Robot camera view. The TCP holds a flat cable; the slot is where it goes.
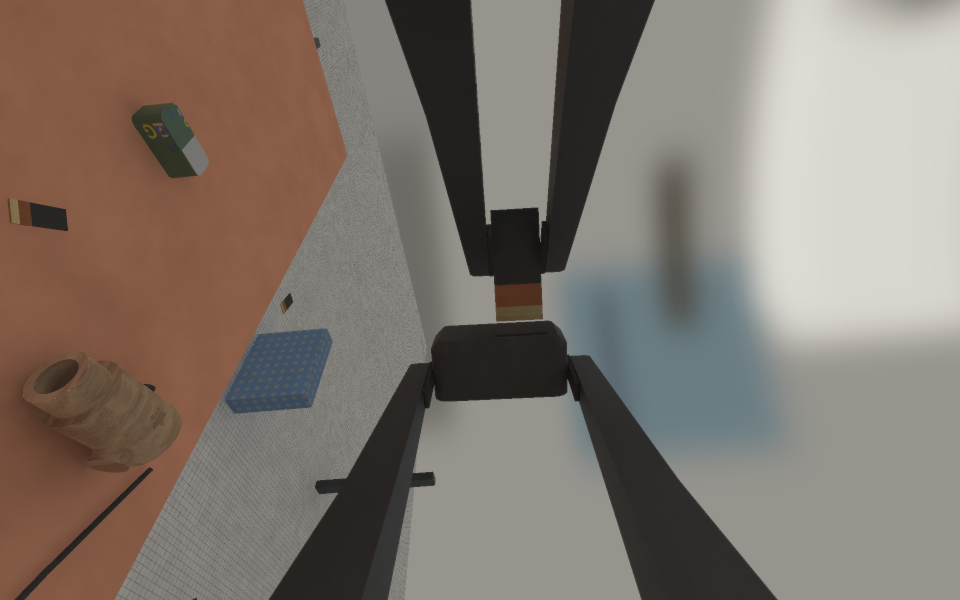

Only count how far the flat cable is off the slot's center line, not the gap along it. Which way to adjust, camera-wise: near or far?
Near.

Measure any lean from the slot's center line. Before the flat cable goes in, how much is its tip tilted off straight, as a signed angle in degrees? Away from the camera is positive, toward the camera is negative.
-5.5°

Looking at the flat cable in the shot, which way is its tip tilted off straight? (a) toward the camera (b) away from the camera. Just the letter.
a

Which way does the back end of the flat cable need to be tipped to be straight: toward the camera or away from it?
The back end needs to be tipped toward the camera.
